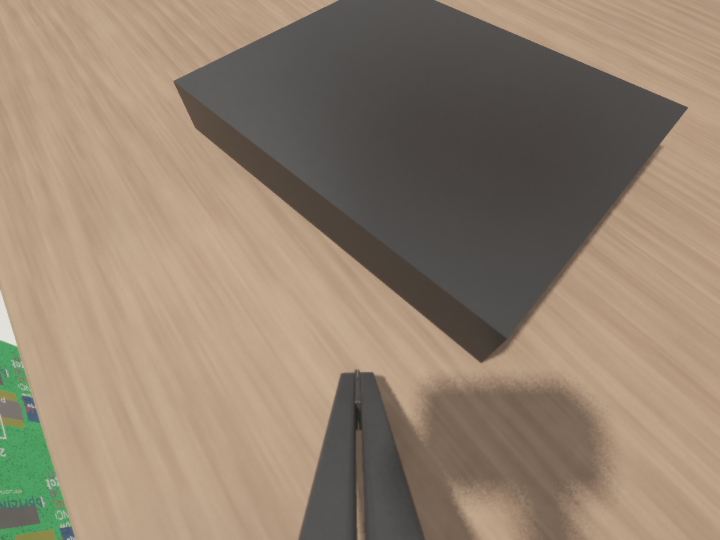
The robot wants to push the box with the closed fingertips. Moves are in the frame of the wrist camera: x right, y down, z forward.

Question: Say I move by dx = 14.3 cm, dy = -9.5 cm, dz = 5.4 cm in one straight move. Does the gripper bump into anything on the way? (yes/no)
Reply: yes

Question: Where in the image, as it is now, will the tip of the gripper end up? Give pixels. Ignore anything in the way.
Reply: (662, 143)
